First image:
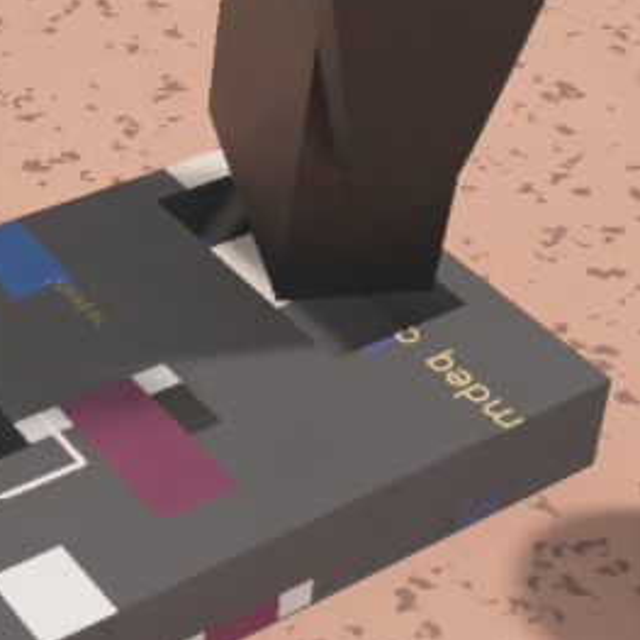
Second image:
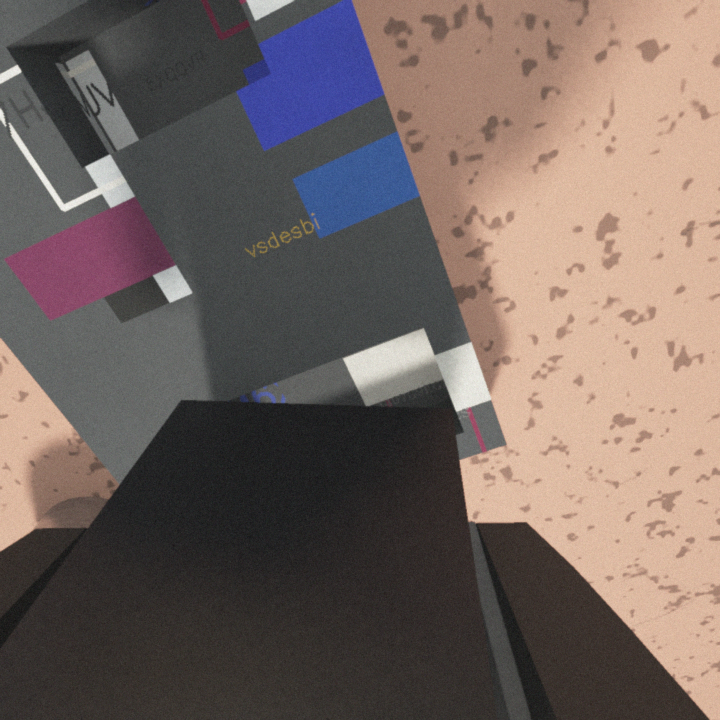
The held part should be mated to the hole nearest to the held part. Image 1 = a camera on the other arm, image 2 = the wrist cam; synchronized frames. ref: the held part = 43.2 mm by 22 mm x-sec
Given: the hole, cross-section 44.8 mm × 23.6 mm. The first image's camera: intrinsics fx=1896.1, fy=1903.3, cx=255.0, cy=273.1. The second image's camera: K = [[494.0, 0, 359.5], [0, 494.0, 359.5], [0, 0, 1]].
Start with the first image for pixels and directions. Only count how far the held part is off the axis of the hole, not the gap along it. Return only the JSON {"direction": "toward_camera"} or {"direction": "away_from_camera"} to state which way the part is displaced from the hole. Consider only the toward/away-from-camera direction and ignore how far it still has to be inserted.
{"direction": "toward_camera"}
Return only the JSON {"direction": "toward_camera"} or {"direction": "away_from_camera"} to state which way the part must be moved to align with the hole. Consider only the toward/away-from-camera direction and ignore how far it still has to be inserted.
{"direction": "away_from_camera"}
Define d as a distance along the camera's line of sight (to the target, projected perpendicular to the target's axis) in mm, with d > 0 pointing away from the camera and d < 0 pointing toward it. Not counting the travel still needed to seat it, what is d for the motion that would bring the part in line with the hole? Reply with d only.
1.8
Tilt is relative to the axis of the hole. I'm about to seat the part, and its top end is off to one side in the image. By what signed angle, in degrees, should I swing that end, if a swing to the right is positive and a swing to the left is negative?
-3°
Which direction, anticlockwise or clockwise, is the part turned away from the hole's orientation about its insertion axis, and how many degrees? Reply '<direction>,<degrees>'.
clockwise,22
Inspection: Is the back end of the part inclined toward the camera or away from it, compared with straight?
The back end is inclined 4° toward the camera.
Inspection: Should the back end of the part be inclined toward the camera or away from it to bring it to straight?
The back end should be inclined 4° away from the camera.
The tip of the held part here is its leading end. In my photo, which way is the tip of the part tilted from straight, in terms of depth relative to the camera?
Away from the camera
